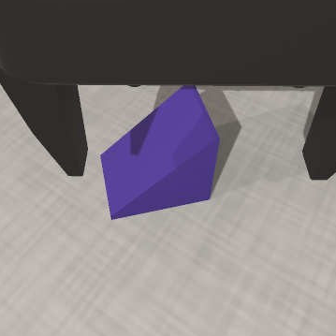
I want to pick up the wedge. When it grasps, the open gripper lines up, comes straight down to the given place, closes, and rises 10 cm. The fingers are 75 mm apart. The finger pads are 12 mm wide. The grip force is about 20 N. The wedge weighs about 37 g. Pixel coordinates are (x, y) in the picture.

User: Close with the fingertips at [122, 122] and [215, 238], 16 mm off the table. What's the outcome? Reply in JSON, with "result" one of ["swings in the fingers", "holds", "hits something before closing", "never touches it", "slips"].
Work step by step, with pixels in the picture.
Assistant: Way in: clear.
The fingers overlap it by 20 mm from their tips.
Width at the pads: 39 mm
Once gripped, the pads press on it about 15° from head-on.
Weight: about 37 g
Center of mass: [166, 156], 6 mm horizontally from the middle of where it's gripped
The pads can hold that.
Answer: {"result": "holds"}
